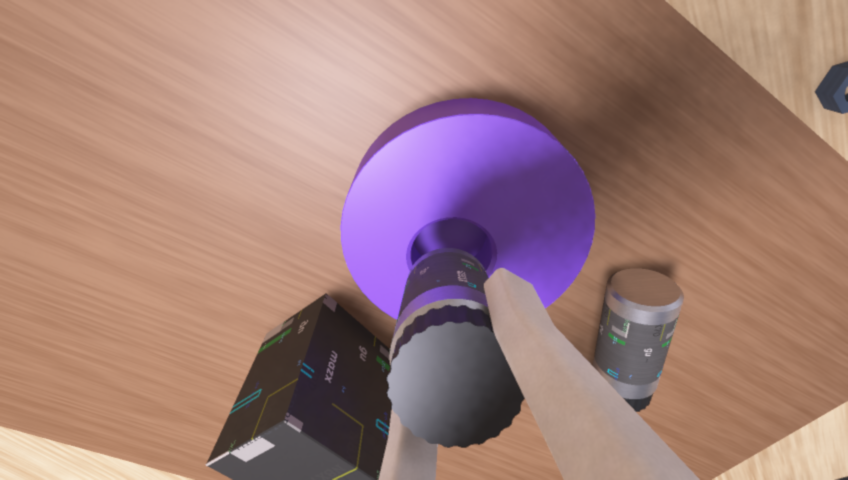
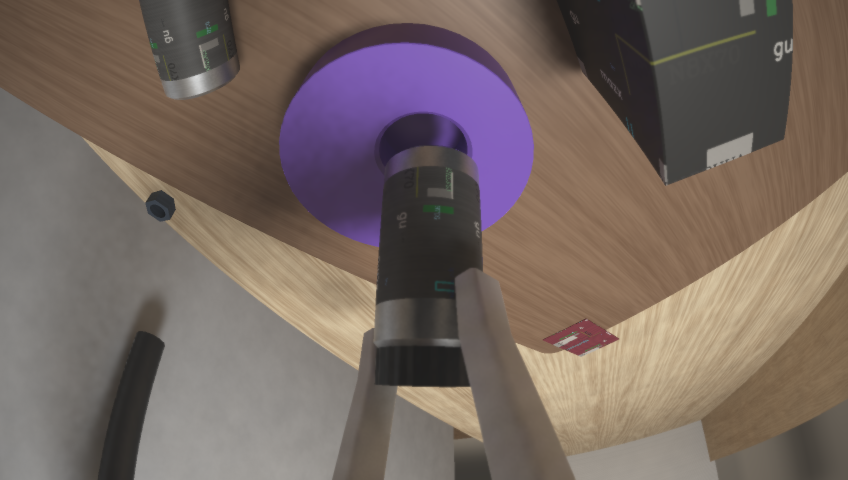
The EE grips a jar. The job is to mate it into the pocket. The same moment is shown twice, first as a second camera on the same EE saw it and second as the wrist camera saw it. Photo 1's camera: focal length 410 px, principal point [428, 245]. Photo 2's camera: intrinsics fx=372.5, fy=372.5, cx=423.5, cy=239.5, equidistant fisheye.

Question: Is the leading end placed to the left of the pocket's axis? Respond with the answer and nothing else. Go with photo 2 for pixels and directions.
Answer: no
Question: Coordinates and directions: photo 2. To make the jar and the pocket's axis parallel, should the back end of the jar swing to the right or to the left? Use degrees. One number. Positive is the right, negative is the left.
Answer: 1.5
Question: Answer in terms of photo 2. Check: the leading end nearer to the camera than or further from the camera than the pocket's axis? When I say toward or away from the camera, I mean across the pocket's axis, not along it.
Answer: nearer
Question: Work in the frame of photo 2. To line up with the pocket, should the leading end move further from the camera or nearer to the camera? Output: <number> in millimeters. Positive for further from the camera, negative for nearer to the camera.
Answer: 4.5
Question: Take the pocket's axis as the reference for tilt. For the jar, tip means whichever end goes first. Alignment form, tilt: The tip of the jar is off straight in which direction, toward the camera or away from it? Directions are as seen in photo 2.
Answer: The tip is off straight by 19.5° toward the camera.
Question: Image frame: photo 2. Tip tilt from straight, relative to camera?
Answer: 19.5° toward the camera.
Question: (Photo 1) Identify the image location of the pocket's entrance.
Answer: [451, 257]
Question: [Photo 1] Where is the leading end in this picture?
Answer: [447, 287]
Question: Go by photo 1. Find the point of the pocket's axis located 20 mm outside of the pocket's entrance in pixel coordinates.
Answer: [454, 282]
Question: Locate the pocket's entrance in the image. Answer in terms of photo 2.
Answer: [423, 154]
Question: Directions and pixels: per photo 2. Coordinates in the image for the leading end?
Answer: [431, 169]
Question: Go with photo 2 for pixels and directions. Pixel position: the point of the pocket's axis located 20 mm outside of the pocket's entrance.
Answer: [423, 183]
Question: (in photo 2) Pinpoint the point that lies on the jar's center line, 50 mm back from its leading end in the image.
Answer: [429, 292]
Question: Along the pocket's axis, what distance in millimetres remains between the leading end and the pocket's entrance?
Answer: 16.6 mm
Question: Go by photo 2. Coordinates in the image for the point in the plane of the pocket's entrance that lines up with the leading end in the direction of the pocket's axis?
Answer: [431, 145]
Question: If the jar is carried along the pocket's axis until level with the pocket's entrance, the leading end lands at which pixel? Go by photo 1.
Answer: [445, 266]
